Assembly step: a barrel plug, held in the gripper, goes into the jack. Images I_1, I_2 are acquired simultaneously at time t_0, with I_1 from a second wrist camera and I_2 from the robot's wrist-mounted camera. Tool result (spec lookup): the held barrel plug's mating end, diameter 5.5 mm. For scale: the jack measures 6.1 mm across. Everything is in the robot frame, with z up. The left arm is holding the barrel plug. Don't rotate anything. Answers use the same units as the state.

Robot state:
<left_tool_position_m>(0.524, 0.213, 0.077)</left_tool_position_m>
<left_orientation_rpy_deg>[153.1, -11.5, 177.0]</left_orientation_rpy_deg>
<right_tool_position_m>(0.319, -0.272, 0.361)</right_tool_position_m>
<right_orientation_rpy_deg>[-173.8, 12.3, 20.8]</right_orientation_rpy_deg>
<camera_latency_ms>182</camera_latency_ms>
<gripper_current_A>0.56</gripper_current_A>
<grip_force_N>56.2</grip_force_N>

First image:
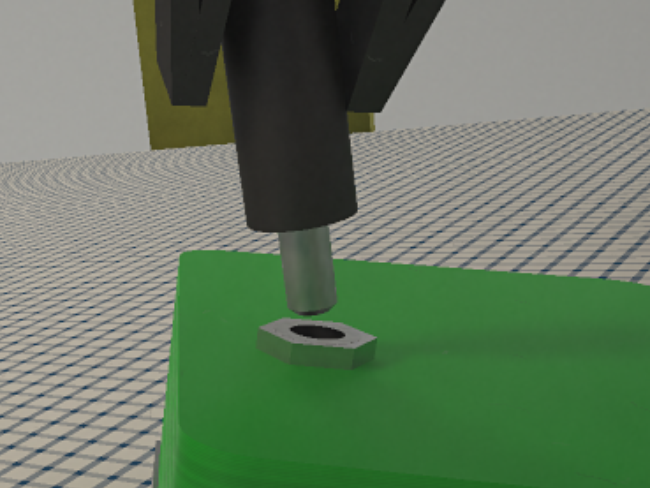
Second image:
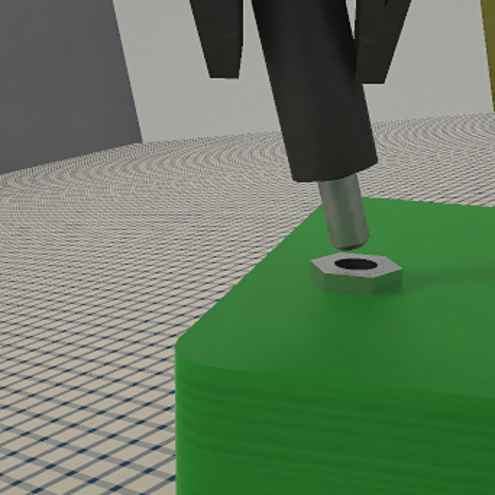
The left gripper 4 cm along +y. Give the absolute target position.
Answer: (0.524, 0.253, 0.077)
